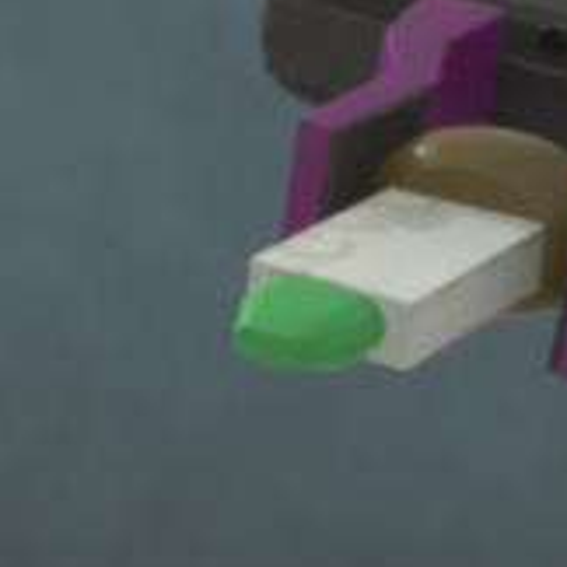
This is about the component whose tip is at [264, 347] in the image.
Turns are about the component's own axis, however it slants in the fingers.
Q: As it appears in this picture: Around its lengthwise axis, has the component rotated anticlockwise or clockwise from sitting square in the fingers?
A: anticlockwise
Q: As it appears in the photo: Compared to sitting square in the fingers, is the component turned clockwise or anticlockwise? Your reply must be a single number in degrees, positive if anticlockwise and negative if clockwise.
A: 5.3
